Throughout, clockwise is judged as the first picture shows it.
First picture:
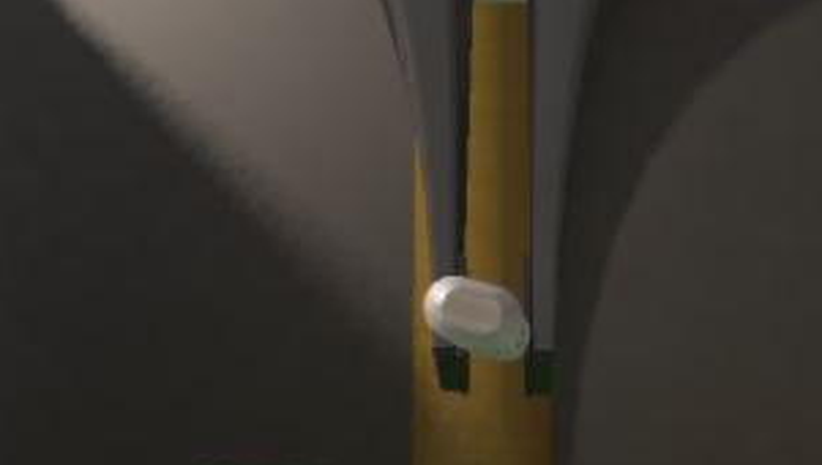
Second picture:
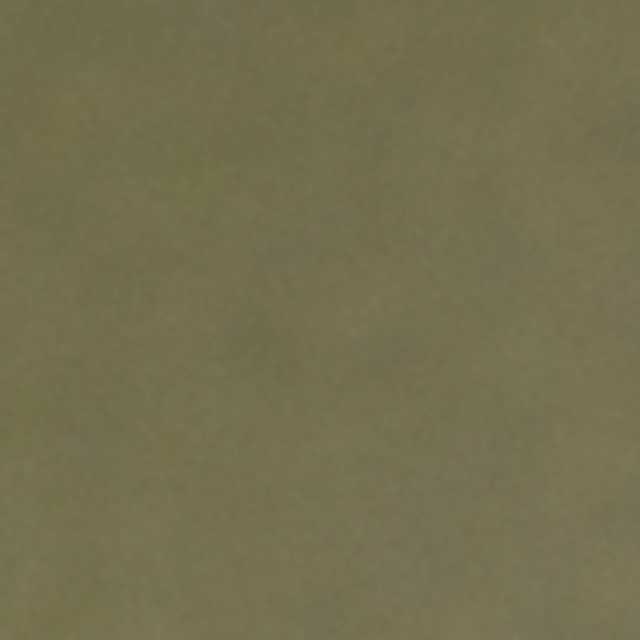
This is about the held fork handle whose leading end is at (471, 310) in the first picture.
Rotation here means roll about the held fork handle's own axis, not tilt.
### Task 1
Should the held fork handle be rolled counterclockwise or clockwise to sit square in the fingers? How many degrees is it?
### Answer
13.9° counterclockwise

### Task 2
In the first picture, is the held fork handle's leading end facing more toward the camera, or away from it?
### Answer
toward
